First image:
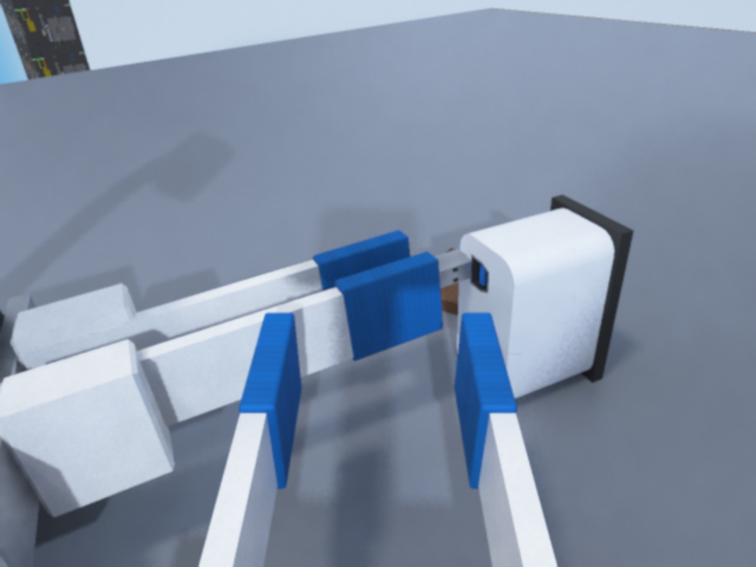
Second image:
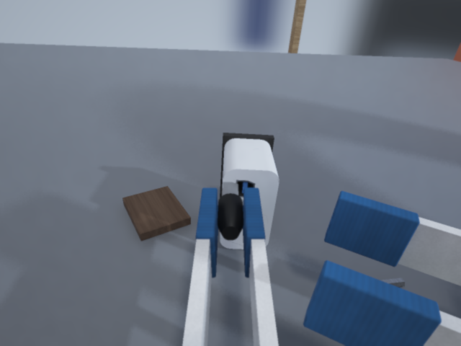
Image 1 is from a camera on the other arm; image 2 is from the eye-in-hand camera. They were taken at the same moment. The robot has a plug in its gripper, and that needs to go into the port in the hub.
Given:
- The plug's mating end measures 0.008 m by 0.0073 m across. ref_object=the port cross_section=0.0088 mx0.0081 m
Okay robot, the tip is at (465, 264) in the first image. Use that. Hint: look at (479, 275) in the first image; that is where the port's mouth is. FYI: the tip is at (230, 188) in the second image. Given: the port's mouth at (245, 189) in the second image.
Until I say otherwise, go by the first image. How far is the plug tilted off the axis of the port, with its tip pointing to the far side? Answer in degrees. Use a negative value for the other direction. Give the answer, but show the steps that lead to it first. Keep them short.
If it were straight, the plug would be seen about 62° from end-on
It's seen about 63° from end-on
Its rear end leans 63 - 62 = 1° to the far side, so its tip points to the near side
So: -1
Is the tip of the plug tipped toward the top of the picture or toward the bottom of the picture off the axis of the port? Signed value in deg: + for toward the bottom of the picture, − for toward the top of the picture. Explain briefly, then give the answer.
Tip at (465, 264)
10 mm back along its center line: (436, 274)
If it were straight, that would be at (436, 273)
The difference has a component of 1.1 px toward the bottom of the picture
At about 3.33 px/mm, that's 1.1 / 3.33 = 0.3 mm
Its rear end leans asin(0.3 / 10) = 2° that way, so its tip points toward the top of the picture
So: -2
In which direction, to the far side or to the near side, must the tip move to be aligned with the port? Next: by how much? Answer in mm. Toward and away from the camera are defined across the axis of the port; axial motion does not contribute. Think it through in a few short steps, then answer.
The first image: tip at (465, 264), port at (479, 275)
The second image: tip at (230, 188), port at (245, 189)
Let g be the gap along the axis, d the offset away from the first image's camera, and s the offset downward in the first image
s ≈ -4.4 mm
In the first image it looks 3.1 mm out along the axis: 0.87 g + 0.49 d + 0.01 s = 3.1
In the second image it looks -7.1 mm across the axis (right is positive): -0.89 d + 0.45 s = -7.1
Solving: g = 0.4 mm, d = 5.8 mm
So: Near side, 5.8 mm
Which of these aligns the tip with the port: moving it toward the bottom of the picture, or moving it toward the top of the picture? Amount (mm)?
Down, 4.4 mm
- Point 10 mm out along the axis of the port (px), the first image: (450, 284)
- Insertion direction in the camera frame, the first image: [0.91, -0.26, 0.33]
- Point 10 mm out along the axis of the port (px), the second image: (246, 201)
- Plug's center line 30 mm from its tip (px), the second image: (230, 232)
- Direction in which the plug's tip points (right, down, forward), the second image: [0.00, -0.56, 0.83]
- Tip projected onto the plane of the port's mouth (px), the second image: (230, 187)
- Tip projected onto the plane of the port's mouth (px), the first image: (466, 264)
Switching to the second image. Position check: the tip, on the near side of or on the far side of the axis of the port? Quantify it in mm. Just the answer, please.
Near side, 1.0 mm
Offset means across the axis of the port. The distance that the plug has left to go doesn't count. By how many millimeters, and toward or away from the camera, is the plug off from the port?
1.0 mm toward the camera.
